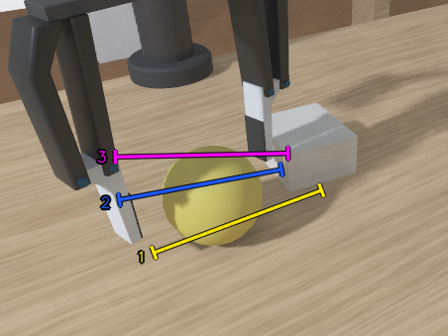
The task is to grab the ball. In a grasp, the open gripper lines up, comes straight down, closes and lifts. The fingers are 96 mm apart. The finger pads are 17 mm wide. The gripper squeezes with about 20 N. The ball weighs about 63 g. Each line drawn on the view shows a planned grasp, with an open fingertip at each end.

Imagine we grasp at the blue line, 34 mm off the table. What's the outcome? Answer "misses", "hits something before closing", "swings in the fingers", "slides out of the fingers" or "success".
success
